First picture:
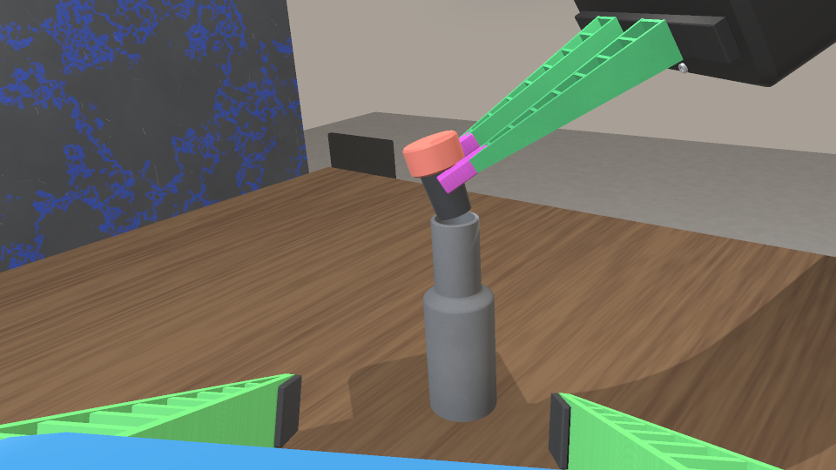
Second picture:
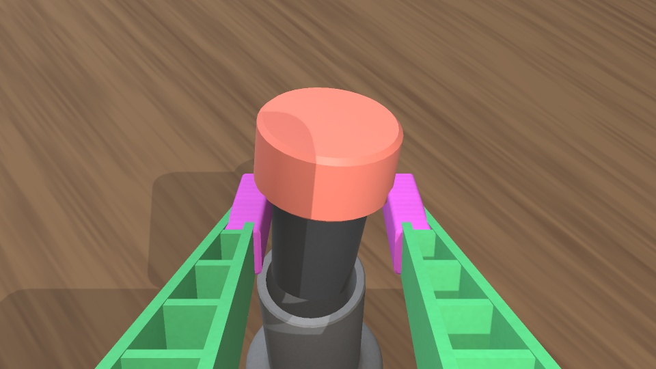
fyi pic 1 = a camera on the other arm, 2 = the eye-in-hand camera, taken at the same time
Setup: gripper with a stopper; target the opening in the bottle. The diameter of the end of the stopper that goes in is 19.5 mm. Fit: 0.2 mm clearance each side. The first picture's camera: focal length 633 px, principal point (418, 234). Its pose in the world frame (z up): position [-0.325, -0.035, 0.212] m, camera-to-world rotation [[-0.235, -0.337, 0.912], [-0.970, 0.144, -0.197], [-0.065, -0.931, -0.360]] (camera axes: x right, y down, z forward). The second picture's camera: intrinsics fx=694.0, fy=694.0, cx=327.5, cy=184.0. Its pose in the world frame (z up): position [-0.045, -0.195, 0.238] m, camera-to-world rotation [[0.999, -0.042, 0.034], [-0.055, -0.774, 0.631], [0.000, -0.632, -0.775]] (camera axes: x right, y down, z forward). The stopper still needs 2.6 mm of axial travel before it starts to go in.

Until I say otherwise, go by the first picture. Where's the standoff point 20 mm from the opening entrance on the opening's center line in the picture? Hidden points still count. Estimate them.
(452, 178)

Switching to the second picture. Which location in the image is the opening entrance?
(311, 277)

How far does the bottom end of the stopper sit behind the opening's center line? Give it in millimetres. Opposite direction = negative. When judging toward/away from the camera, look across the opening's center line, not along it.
-0.1

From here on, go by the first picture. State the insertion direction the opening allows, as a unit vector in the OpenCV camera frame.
[0.06, 0.93, 0.36]

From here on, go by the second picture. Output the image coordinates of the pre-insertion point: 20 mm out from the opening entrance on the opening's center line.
(309, 223)

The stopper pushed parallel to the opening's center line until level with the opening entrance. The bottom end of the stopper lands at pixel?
(311, 277)

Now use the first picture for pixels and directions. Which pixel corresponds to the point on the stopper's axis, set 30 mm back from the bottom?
(434, 155)

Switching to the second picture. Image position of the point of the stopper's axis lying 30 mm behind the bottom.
(326, 155)

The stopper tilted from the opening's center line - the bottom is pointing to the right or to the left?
Left

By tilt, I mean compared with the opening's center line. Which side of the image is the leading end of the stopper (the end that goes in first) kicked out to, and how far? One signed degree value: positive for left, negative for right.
6.9°

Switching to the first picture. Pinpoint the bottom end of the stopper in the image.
(454, 212)

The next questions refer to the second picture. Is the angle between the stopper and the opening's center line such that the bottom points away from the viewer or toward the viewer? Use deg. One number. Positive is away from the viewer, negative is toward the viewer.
-15.1

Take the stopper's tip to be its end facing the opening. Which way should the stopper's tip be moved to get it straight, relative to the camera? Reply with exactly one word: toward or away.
away

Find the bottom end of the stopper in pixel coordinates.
(311, 271)

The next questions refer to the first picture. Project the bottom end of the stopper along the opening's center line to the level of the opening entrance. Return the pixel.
(454, 217)

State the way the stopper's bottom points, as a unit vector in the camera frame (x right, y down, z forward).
[0.34, 0.90, 0.28]

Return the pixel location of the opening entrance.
(454, 217)
